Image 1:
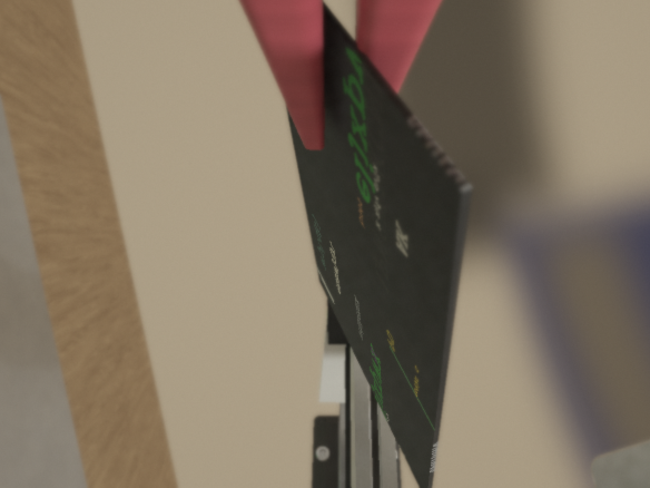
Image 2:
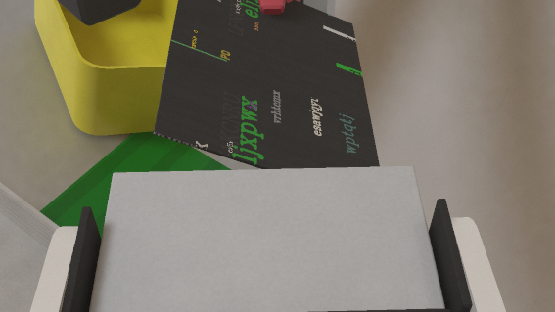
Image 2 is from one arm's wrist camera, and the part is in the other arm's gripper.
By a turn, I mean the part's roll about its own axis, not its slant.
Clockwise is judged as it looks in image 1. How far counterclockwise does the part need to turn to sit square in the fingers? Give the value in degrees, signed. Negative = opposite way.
-23

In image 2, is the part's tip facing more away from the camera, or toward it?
Toward

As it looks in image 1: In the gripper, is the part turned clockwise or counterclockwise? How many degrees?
Counterclockwise, 23°

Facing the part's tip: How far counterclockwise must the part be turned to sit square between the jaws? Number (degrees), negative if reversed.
23
